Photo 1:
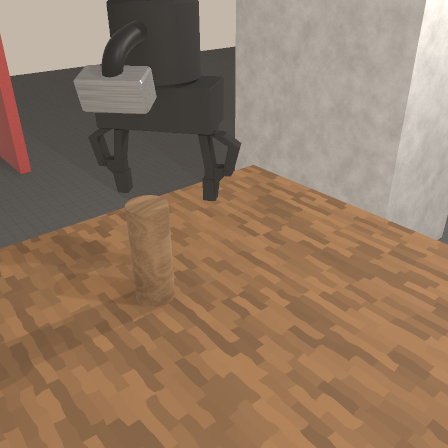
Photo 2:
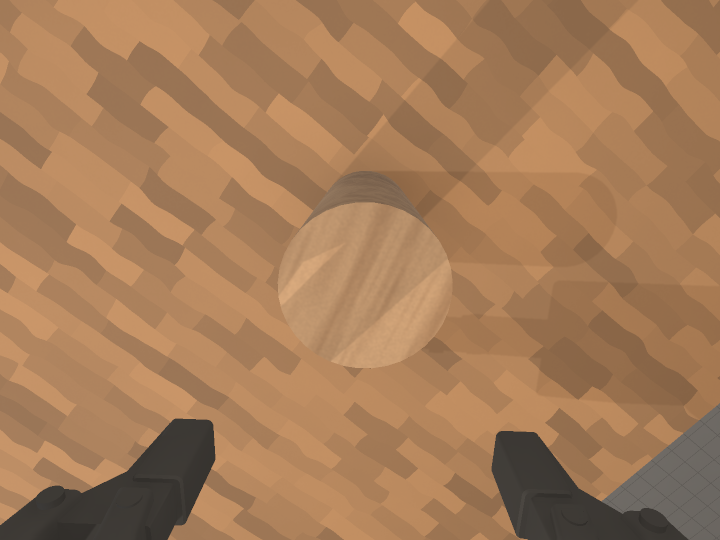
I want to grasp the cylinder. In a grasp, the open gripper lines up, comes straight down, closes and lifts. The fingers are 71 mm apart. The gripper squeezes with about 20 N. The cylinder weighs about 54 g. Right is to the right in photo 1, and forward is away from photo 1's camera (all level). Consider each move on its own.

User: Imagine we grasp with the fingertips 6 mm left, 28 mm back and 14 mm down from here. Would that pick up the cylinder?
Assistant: No.

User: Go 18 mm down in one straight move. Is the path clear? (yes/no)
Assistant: yes

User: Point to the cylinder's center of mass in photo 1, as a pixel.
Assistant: [151, 252]
